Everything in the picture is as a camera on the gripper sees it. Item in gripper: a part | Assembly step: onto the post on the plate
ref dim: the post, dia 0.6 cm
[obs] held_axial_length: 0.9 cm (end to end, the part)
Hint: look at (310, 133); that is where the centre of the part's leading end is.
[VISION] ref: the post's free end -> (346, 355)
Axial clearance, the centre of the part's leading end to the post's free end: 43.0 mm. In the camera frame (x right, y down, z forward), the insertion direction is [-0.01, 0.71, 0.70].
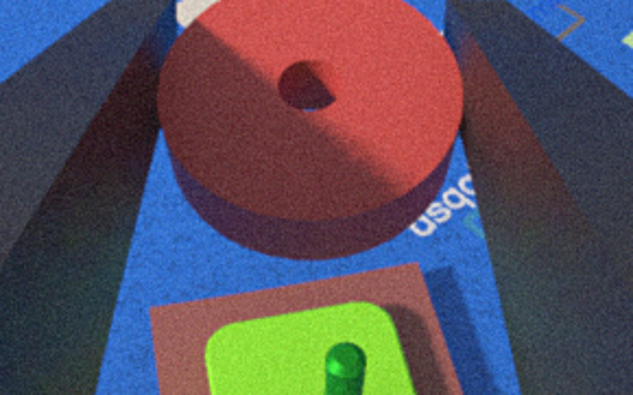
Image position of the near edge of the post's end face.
(346, 366)

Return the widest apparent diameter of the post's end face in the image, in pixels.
24 px

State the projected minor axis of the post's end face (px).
21 px

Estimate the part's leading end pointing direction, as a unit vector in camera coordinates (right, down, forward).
[-0.01, 0.62, 0.79]

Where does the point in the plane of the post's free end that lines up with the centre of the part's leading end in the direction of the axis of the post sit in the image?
(310, 327)

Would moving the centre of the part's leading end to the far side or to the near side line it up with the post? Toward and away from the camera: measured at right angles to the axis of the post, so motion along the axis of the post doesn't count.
Near side

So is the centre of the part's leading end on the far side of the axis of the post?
Yes

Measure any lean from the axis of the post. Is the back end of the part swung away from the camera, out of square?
No

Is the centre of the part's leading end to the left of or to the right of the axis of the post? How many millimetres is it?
Left, 5.4 mm

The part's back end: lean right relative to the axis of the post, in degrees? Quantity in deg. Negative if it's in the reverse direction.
0
